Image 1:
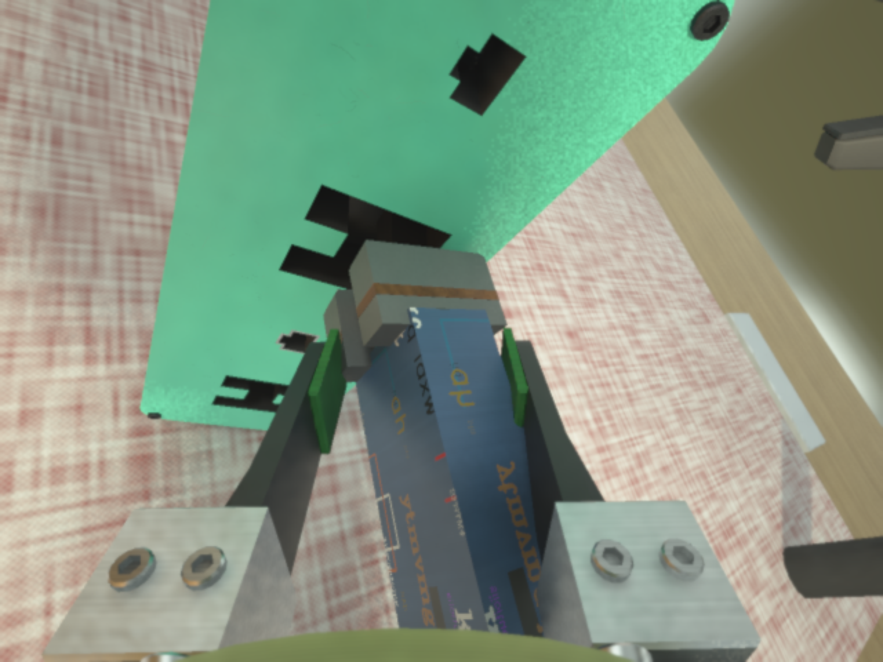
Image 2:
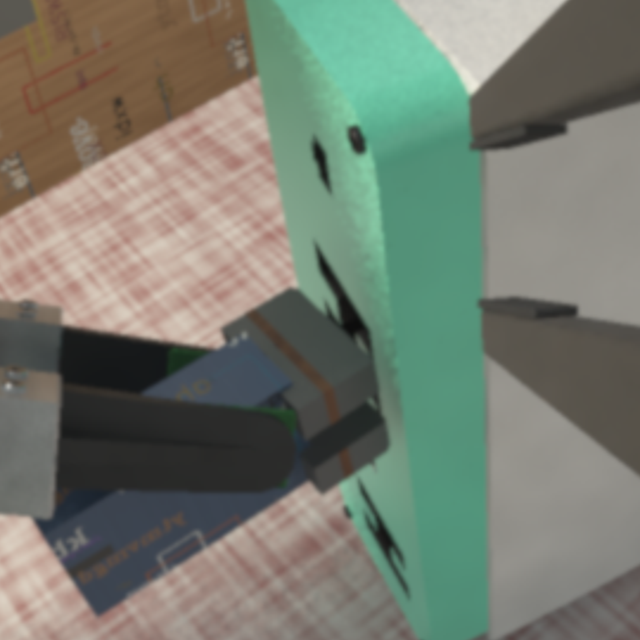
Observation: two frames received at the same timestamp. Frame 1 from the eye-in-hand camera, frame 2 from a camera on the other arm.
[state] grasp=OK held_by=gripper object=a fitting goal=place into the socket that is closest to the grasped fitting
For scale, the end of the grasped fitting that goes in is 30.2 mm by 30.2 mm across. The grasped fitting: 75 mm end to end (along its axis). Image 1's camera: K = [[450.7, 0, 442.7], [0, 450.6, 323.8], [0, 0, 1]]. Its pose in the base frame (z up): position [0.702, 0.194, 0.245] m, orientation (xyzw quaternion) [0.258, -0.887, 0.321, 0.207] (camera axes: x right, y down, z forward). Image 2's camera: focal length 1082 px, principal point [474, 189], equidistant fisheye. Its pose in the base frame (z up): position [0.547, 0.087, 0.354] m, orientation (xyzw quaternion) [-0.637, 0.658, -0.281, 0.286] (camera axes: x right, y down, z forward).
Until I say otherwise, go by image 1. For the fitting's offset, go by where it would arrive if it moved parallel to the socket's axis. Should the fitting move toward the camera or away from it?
toward

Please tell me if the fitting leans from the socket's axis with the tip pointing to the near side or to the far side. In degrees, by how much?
Near side, 5 degrees

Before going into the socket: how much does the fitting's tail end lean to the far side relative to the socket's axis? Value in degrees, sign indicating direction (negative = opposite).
5

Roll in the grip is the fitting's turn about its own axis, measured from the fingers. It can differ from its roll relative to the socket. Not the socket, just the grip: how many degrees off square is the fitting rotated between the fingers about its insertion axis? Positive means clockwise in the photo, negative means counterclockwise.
29°

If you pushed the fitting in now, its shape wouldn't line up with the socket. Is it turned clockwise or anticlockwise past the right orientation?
It's turned anticlockwise past it.

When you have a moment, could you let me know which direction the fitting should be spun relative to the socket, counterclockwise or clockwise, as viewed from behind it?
Clockwise

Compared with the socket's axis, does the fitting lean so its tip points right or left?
Left

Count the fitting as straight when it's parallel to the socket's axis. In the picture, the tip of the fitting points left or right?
left
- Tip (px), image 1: [400, 281]
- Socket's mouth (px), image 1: [362, 253]
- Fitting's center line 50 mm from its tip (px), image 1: [451, 492]
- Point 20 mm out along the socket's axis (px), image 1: [360, 324]
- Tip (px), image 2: [343, 366]
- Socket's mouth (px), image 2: [347, 328]
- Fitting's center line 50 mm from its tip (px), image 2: [153, 486]
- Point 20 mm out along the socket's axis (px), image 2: [267, 360]
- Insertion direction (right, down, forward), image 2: [0.88, -0.33, 0.34]
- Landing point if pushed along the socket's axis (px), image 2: [365, 357]
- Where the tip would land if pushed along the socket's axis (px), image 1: [399, 264]
